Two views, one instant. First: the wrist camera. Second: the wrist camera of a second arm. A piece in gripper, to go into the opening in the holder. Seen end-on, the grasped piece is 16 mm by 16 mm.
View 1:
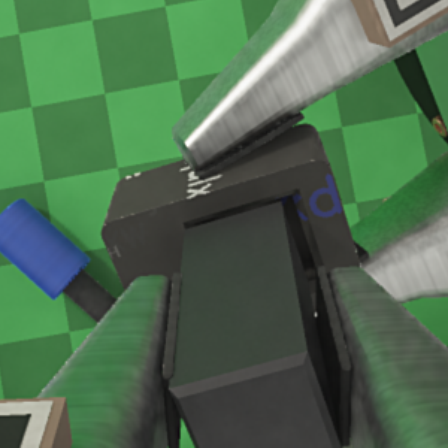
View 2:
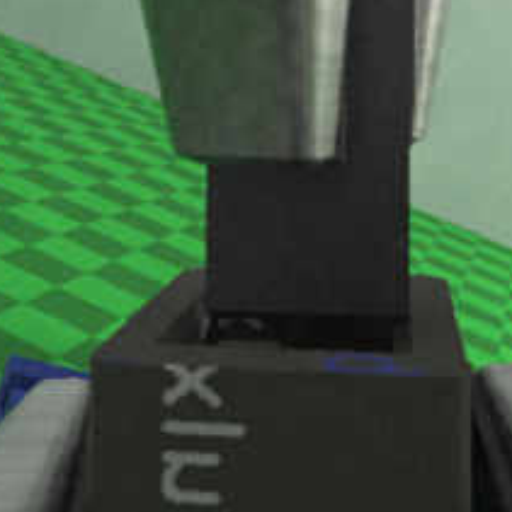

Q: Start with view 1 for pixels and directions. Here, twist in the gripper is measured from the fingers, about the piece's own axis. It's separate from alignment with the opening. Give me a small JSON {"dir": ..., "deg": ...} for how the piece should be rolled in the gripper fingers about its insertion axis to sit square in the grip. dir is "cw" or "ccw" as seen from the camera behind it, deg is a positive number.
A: {"dir": "cw", "deg": 16}
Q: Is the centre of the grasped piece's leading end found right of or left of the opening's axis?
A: left
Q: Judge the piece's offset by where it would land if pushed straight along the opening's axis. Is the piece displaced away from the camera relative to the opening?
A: No
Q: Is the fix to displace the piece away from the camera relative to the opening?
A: Yes
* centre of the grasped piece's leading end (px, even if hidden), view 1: (247, 254)
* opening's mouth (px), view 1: (258, 255)
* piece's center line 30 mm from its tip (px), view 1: (256, 390)
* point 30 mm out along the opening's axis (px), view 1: (271, 389)
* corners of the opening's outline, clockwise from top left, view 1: (194, 227), (292, 198), (320, 283), (225, 310)
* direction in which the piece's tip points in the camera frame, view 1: [-0.01, -0.32, 0.95]
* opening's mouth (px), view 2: (293, 320)
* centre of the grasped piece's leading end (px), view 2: (313, 302)
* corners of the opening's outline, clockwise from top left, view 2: (211, 297), (393, 303), (393, 348), (175, 340)
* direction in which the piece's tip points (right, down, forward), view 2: [-0.01, 1.00, -0.01]
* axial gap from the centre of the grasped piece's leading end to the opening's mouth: 1.2 mm
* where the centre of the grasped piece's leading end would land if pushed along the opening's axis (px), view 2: (313, 317)
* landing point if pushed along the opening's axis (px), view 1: (247, 250)
